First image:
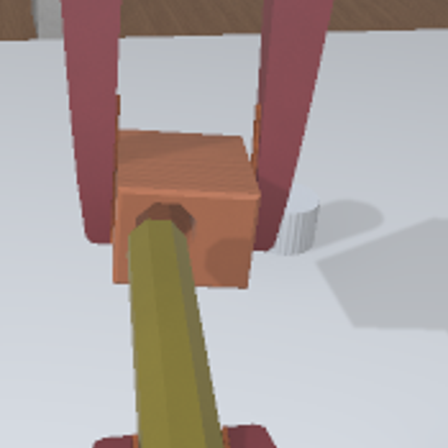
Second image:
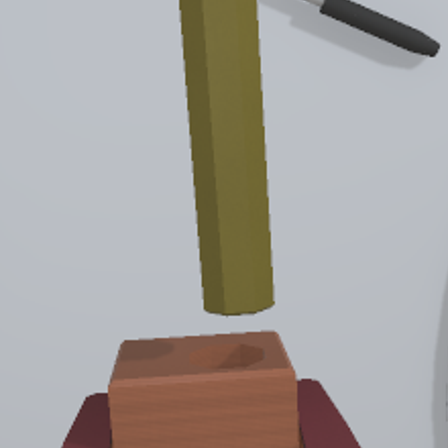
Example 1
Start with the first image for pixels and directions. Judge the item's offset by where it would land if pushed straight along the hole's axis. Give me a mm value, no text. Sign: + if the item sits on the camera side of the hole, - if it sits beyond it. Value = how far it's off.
2.3
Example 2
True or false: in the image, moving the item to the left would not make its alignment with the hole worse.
False
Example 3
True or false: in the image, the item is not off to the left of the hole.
False
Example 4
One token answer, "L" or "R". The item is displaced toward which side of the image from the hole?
L
